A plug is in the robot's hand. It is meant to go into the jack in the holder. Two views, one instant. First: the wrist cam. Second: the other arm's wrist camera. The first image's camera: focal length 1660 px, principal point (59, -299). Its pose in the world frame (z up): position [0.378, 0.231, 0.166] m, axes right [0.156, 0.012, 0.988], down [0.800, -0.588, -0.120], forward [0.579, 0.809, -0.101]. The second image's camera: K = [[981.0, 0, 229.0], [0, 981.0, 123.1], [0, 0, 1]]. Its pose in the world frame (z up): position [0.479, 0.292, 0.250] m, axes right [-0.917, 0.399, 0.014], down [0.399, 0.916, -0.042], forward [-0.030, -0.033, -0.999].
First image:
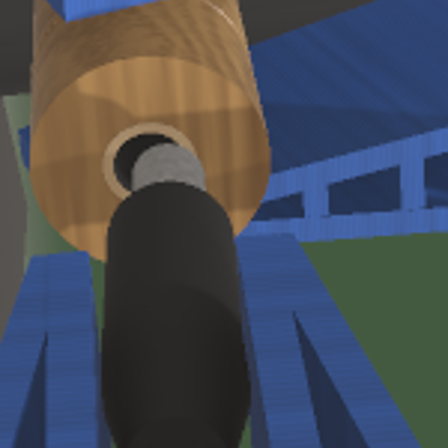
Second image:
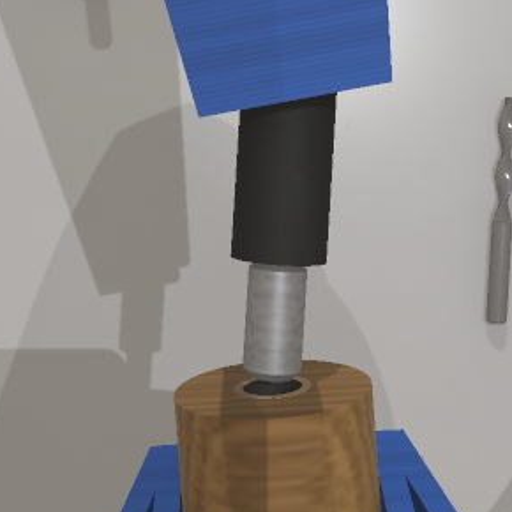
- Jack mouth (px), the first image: (150, 164)
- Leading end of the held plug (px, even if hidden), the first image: (168, 173)
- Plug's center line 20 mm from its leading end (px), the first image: (172, 307)
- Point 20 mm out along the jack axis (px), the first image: (166, 332)
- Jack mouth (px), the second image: (272, 386)
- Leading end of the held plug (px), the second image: (271, 376)
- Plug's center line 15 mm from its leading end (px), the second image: (281, 216)
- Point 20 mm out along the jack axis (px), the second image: (256, 176)
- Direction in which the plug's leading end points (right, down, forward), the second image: [-0.06, 1.00, -0.01]
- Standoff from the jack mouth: 1.3 mm
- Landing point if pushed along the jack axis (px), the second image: (272, 390)
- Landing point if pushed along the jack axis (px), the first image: (167, 163)

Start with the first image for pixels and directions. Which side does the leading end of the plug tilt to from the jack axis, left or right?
Right

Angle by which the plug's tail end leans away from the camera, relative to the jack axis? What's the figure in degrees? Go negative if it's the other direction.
-8

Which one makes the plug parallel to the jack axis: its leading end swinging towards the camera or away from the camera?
Towards

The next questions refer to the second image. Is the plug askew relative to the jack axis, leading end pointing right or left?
Left

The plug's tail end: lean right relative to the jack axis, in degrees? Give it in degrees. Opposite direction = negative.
8
